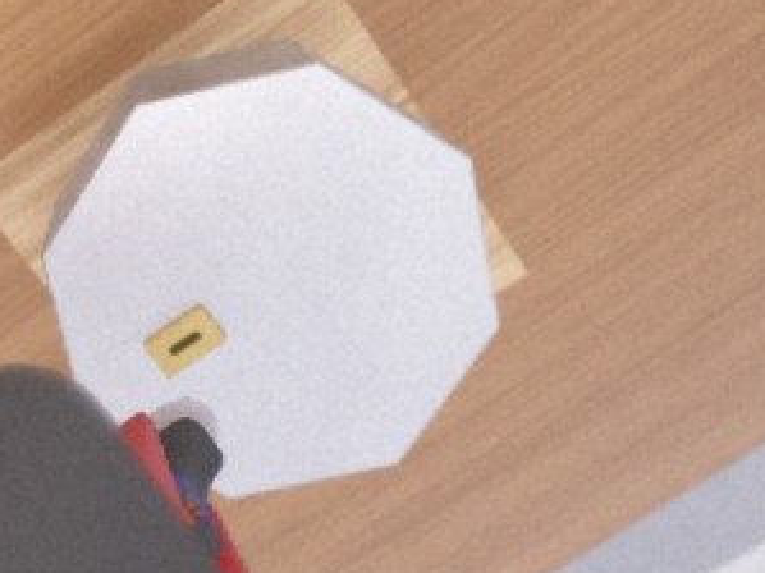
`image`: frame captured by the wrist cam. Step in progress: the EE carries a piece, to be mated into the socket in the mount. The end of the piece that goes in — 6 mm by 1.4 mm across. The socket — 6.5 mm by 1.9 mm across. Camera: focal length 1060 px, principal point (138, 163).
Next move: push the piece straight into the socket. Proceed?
No. Tilt the piece's rear end 4 degrees right and 7 degrees away from the camera, pivoting on its tip. Turn it 2 degrees clockwise, as seen from its rear end. Shift the piece 2 mm right and 1 mm toward the camera. Then slide it straight in.
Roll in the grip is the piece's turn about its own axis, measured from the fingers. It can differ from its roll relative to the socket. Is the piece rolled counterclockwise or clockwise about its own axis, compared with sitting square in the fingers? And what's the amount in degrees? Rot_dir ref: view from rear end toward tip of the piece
counterclockwise, 2 degrees
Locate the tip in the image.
(175, 405)
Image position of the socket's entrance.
(185, 343)
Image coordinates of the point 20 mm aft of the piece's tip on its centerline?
(168, 456)
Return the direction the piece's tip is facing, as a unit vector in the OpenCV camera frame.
[0.09, -0.11, 0.99]
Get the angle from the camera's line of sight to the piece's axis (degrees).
20 degrees
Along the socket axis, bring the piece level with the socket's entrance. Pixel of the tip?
(171, 351)
